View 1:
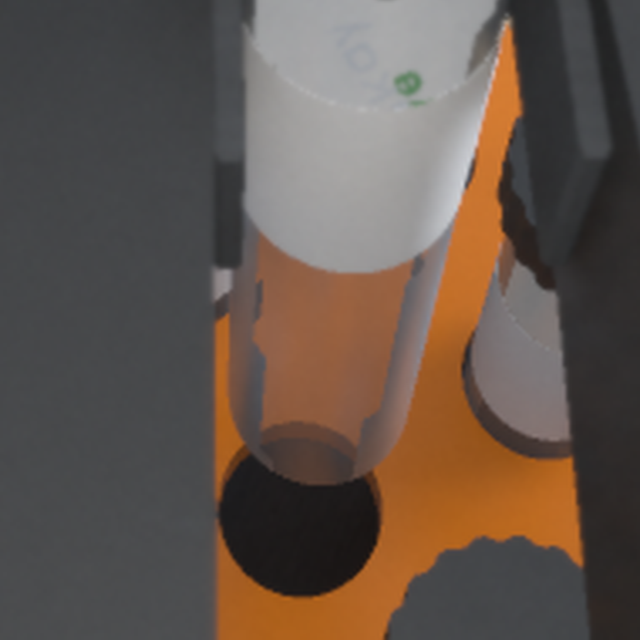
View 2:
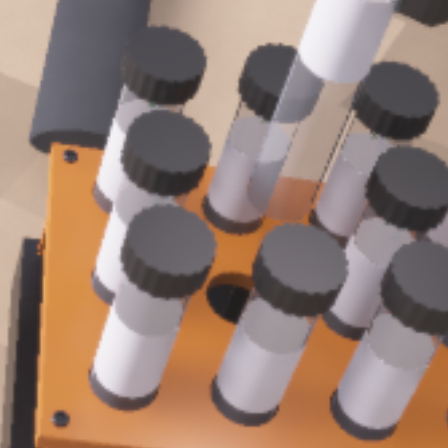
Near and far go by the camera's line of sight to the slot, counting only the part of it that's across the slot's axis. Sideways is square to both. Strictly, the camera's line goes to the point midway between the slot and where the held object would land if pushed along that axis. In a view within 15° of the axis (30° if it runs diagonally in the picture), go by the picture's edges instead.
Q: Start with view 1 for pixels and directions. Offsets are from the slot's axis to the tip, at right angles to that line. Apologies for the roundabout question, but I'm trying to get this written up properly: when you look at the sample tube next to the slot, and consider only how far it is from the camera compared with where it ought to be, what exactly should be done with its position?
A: Move it farther from the camera
